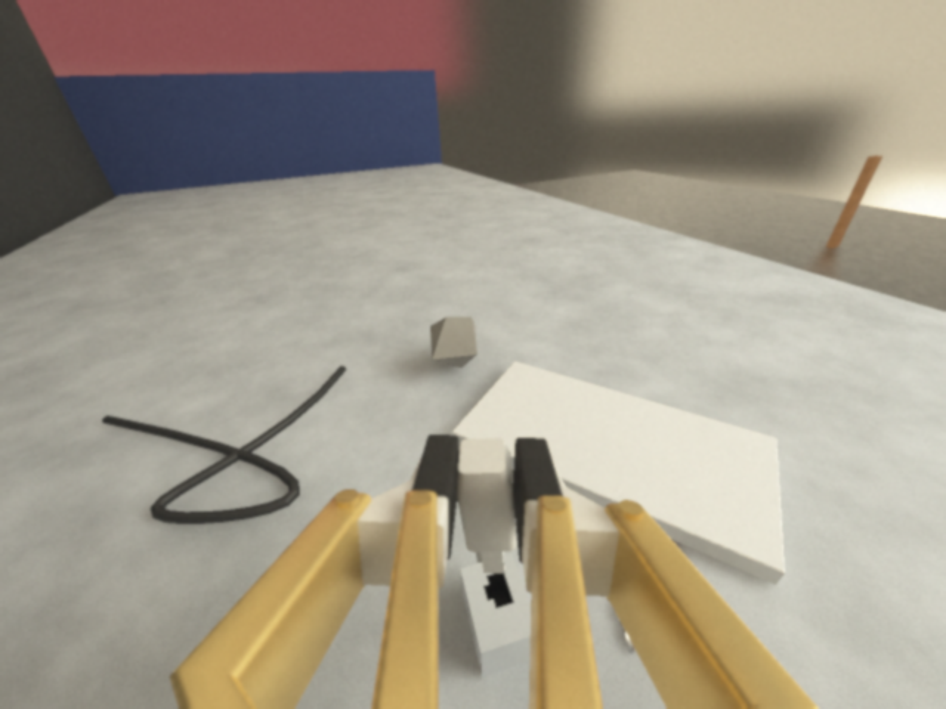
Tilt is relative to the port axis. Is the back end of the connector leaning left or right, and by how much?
Left, 3°
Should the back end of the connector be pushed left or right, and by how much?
Right, 3°
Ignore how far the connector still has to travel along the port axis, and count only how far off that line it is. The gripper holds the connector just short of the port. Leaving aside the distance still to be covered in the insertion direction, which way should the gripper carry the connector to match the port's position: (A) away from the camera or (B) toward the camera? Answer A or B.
A
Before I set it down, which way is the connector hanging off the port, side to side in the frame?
Left
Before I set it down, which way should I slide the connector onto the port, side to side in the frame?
Right
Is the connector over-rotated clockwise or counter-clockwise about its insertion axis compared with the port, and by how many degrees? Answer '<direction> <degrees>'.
clockwise 17
